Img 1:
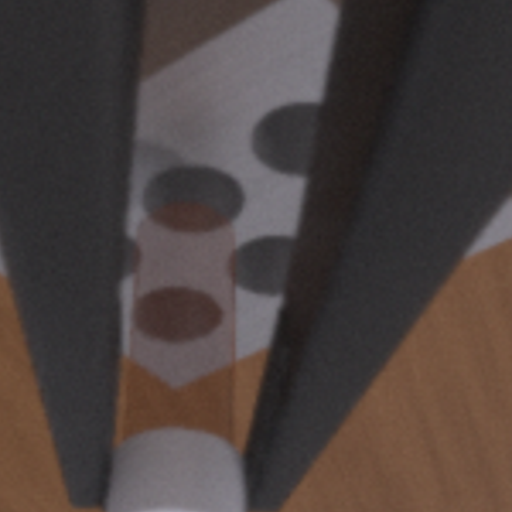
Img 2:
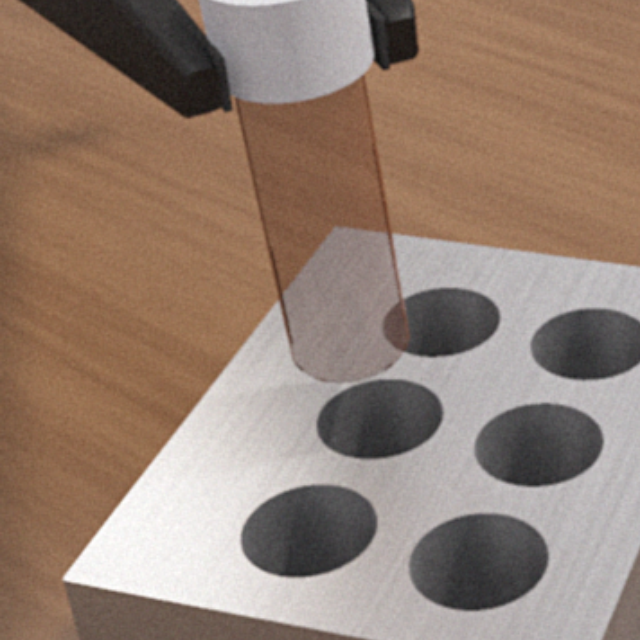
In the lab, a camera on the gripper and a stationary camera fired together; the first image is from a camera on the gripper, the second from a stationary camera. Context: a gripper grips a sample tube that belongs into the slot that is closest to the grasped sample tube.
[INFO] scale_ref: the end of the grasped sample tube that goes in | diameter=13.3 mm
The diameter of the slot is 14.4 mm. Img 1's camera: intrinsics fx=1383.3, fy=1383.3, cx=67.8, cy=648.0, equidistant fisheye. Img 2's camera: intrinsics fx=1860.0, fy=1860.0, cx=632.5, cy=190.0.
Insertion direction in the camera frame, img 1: [0.04, -0.92, 0.40]
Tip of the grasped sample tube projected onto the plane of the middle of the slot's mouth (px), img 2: (360, 408)
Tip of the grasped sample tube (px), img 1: (186, 232)
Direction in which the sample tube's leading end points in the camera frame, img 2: [0.07, 0.84, 0.54]
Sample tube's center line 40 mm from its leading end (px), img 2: (289, 33)
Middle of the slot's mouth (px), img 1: (193, 200)
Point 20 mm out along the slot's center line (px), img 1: (195, 313)
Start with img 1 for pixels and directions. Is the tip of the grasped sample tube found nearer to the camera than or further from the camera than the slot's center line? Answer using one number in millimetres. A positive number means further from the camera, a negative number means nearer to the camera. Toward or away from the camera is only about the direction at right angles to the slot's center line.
-3
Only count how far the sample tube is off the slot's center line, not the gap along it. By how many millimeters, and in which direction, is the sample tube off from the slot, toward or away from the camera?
3 mm toward the camera
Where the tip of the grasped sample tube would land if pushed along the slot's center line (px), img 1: (185, 186)
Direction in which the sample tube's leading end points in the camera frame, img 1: [0.07, -0.91, 0.40]
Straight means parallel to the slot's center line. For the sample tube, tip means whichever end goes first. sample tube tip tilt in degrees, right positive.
2
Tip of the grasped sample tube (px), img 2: (351, 349)
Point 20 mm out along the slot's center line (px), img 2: (359, 272)
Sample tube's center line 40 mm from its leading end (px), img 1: (176, 489)
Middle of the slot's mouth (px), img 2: (380, 418)
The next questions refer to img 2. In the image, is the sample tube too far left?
Yes
